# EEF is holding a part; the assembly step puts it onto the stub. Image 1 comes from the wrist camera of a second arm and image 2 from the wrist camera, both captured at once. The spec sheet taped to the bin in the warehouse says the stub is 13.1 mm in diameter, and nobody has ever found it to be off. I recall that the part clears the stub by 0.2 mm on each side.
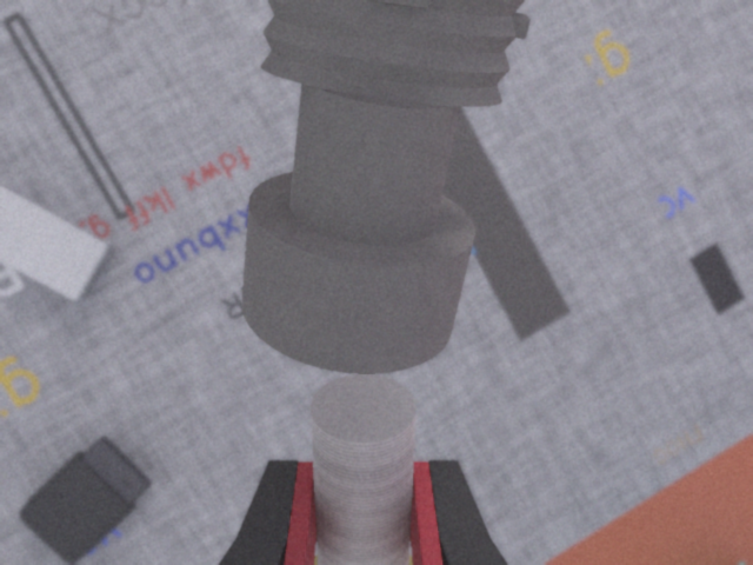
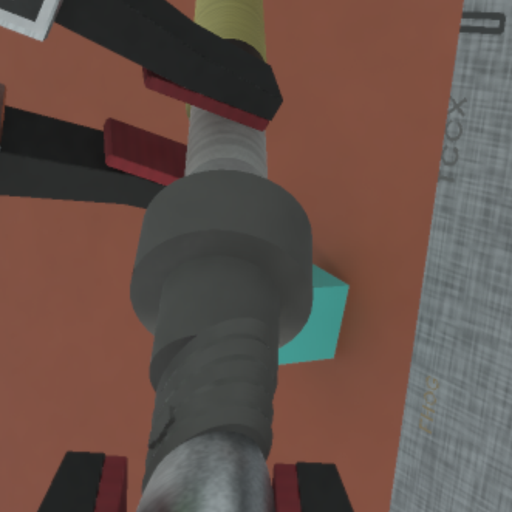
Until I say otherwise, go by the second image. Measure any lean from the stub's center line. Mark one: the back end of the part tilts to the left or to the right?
left

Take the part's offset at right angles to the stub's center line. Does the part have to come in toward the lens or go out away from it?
out

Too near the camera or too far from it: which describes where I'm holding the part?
Too near the camera.

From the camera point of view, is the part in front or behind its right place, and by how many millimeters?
In front, 1.9 mm

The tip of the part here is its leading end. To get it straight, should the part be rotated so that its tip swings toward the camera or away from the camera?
Away from the camera

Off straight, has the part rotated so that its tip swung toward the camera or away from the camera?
Toward the camera

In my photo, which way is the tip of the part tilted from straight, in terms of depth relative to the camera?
Toward the camera
